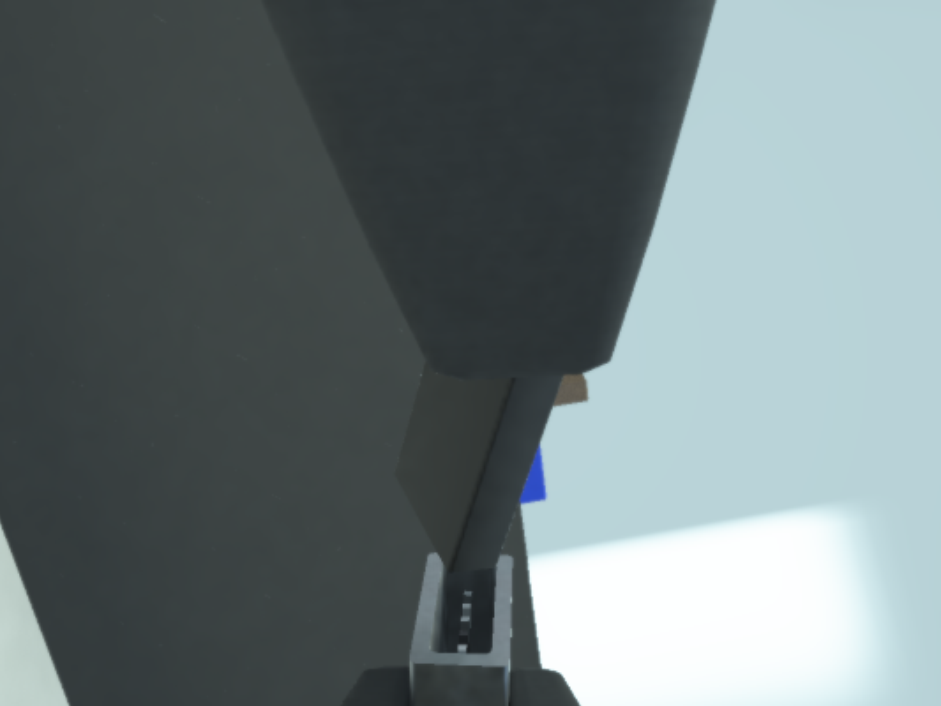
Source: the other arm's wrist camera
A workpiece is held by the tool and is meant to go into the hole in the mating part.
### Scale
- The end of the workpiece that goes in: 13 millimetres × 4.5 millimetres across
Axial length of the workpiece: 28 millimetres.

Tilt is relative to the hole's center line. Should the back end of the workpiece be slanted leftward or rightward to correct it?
It should be slanted leftward.

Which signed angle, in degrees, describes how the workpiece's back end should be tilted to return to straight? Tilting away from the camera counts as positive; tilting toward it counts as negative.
+8°

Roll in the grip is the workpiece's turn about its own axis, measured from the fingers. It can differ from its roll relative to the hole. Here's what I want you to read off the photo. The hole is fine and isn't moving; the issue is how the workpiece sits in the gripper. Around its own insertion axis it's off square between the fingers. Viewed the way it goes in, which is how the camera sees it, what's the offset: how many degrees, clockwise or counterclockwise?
31 degrees counterclockwise

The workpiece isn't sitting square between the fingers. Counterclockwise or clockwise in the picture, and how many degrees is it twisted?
Counterclockwise, 31°

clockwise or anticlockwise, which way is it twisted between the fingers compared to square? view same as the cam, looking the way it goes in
anticlockwise

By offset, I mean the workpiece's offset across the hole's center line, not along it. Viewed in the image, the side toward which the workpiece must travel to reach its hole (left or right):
Right

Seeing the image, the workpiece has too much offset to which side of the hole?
The left

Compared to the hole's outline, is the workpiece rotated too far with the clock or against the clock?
against

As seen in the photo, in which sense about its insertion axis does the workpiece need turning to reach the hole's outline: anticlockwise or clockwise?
clockwise

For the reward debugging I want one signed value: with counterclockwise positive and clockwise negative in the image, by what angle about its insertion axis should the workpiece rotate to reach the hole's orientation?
-28°
